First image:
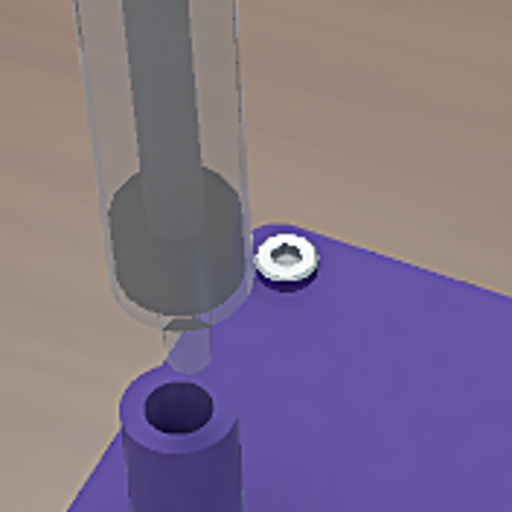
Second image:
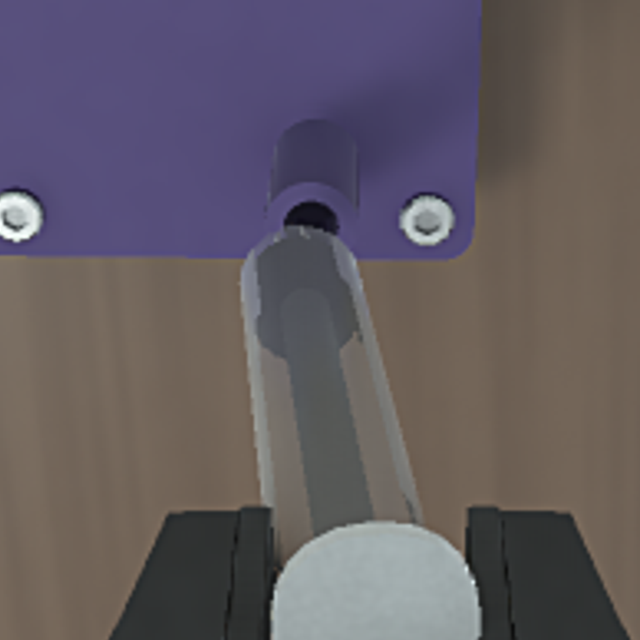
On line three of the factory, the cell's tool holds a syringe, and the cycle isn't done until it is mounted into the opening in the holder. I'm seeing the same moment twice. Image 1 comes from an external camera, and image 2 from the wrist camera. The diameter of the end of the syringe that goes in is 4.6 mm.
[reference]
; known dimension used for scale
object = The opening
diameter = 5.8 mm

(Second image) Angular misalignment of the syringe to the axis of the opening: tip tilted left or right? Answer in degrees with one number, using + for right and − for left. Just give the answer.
-5.5
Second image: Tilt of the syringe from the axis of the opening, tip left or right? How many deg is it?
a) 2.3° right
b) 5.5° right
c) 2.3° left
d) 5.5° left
d
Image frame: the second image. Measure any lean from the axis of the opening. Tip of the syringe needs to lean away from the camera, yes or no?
No
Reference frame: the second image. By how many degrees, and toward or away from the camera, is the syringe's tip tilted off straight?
3.2 degrees, away from the camera.
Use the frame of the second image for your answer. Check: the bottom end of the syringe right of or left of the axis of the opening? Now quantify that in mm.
2 mm left
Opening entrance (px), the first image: (178, 408)
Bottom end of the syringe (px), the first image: (189, 355)
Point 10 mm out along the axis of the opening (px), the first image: (171, 327)
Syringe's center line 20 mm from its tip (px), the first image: (174, 204)
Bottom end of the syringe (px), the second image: (292, 241)
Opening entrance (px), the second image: (311, 226)
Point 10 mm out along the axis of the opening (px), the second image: (308, 265)
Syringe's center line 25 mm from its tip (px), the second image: (309, 338)
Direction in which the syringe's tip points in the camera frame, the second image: [-0.10, -0.35, 0.93]
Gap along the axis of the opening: 5 mm
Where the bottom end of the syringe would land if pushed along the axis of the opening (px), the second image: (294, 223)
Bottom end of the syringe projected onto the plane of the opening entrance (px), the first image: (192, 394)
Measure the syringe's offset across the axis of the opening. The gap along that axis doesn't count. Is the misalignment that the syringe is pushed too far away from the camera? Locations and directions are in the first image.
Yes
